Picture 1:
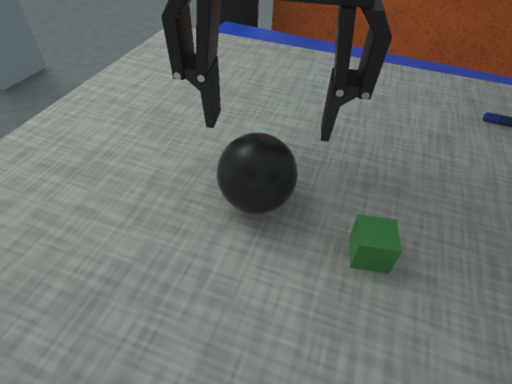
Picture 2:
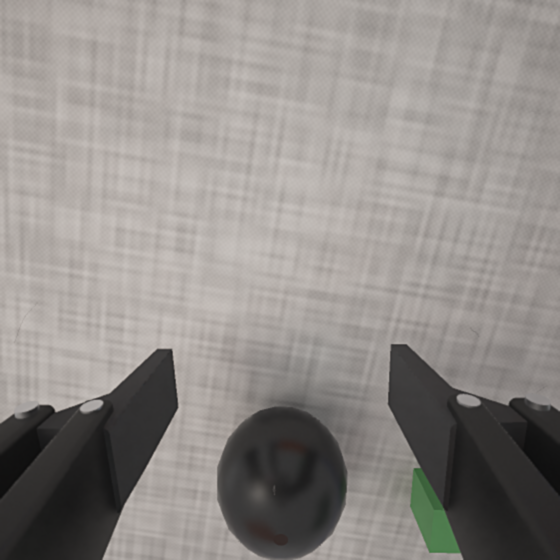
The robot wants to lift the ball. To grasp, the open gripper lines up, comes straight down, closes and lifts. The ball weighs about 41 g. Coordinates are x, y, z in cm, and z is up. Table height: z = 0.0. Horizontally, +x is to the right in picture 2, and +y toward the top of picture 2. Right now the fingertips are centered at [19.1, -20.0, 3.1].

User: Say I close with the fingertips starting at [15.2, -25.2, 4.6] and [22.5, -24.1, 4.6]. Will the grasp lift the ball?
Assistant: No
